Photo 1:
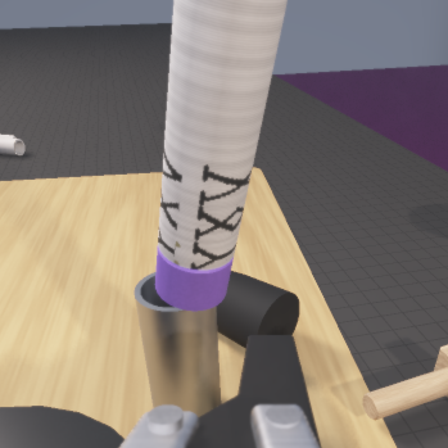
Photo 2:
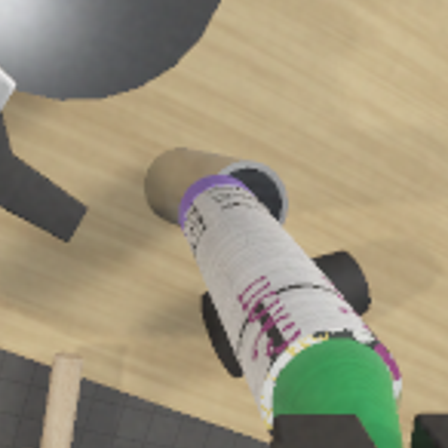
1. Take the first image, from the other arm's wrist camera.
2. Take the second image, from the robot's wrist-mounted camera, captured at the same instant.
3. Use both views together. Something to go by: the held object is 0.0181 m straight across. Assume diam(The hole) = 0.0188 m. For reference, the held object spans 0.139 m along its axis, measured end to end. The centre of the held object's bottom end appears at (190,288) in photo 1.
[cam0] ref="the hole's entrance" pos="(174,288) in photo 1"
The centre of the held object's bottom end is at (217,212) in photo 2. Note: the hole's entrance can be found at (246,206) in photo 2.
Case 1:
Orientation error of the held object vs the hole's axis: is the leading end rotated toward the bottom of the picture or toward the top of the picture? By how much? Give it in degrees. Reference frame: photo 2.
up, 8°
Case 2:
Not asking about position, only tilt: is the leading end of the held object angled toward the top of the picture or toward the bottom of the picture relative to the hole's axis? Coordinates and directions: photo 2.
up
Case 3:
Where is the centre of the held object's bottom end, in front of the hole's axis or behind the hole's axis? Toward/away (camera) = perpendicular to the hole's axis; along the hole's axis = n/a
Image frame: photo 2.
in front
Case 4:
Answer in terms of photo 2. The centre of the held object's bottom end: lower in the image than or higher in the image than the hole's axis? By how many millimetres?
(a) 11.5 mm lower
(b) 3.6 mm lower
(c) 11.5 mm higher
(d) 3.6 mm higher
b
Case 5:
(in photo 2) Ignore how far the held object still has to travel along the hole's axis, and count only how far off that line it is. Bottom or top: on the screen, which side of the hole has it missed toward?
bottom
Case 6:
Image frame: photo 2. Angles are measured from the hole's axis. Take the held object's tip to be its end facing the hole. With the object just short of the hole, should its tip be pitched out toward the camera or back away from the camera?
Out toward the camera
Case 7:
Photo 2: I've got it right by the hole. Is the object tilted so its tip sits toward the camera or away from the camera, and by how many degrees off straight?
Tip away from the camera, 11°
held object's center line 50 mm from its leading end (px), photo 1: (218,87)
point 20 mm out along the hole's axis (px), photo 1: (167,220)
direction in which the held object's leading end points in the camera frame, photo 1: [-0.17, 0.71, 0.68]
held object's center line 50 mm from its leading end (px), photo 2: (253,269)
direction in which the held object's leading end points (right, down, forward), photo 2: [0.00, -0.35, 0.94]
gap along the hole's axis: 4.9 mm
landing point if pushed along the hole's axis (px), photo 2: (209,209)
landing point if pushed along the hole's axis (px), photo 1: (192,304)
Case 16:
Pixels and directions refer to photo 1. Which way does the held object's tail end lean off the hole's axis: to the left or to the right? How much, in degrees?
right, 9°
